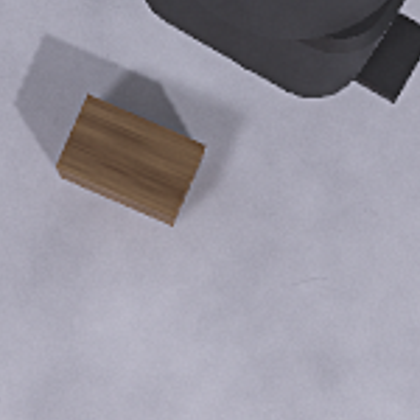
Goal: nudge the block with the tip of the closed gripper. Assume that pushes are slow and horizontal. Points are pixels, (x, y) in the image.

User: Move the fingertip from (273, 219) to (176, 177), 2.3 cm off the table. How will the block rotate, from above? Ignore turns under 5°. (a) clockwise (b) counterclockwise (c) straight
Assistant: c
